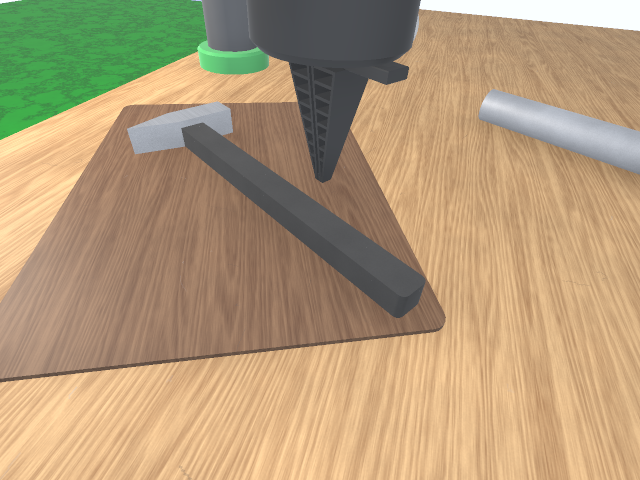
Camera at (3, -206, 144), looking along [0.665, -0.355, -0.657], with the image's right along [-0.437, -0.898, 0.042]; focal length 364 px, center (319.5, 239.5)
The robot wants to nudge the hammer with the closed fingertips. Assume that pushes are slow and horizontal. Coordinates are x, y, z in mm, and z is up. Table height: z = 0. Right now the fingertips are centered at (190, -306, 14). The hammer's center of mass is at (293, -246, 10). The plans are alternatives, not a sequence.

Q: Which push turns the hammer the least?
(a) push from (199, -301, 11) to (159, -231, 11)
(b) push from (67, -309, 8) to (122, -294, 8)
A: (b)

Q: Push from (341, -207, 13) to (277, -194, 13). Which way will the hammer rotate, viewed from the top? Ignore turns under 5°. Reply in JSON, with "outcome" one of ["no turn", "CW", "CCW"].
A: {"outcome": "CCW"}

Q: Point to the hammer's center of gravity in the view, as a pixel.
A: (201, 134)

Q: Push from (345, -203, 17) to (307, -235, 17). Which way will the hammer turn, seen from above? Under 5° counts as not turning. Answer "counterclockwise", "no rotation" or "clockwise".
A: no rotation

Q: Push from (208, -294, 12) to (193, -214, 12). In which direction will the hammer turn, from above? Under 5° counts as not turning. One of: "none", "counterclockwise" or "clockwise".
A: clockwise

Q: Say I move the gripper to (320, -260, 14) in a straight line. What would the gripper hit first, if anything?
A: The hammer

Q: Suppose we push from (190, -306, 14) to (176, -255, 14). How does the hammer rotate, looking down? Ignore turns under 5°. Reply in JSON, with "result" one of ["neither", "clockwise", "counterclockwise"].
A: {"result": "clockwise"}

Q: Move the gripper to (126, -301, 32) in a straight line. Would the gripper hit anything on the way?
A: No.

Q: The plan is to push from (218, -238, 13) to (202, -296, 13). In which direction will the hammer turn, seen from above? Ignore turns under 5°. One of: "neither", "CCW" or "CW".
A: CCW

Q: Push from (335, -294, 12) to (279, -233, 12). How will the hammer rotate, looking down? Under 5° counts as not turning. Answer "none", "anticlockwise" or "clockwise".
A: none
